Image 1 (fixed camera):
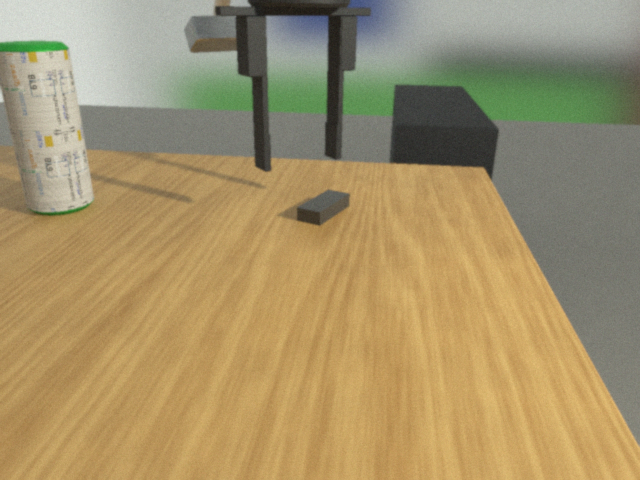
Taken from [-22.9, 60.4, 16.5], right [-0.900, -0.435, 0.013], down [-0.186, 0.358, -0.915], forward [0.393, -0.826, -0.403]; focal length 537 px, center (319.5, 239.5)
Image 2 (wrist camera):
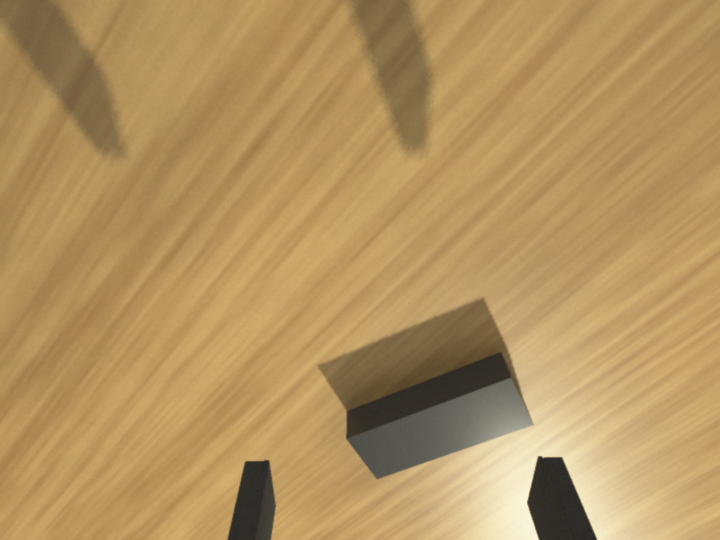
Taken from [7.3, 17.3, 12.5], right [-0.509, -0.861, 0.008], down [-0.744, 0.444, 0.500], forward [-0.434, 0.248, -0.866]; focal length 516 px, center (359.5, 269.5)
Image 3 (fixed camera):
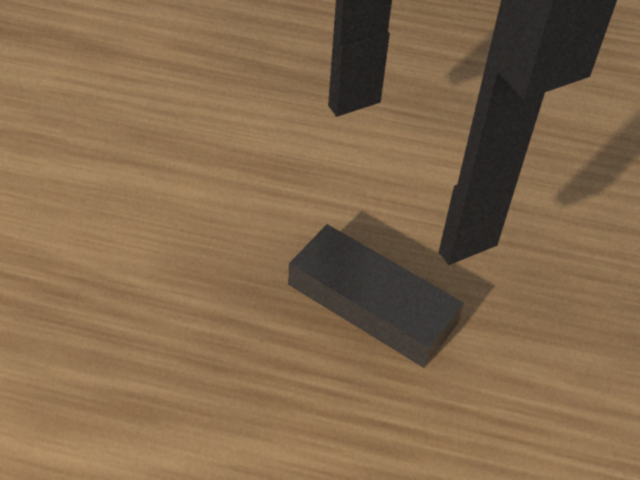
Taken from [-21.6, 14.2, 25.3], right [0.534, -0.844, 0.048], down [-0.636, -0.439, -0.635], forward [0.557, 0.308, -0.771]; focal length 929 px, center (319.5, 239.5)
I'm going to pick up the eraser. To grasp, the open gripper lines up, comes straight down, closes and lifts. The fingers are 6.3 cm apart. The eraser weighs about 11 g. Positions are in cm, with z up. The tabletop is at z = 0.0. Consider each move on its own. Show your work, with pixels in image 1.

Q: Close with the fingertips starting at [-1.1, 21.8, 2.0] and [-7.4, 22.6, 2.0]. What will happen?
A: Open fingertips: [284, 186] and [348, 200]
Their height above the table: 2.0 cm
Way in: clear.
Between the pads: nothing. They close 0.8 cm short of it.
Answer: The fingers miss it, and close on air.

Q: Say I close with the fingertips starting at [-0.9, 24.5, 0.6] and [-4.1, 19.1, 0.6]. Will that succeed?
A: Open fingertips: [267, 210] and [329, 197]
Their height above the table: 0.6 cm
Way in: a finger hits the eraser at [335, 194].
Answer: No.
